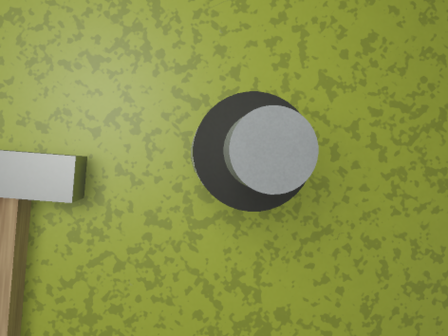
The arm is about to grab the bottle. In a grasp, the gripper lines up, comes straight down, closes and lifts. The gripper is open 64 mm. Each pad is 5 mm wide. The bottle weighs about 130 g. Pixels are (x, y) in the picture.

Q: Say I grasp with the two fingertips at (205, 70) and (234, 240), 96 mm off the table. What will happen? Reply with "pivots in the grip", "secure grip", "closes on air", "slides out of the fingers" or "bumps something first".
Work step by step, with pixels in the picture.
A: Way in: clear.
The fingers overlap it by 23 mm from their tips.
They meet a corner or a slope.
That's too steep for friction to hold.
Answer: slides out of the fingers
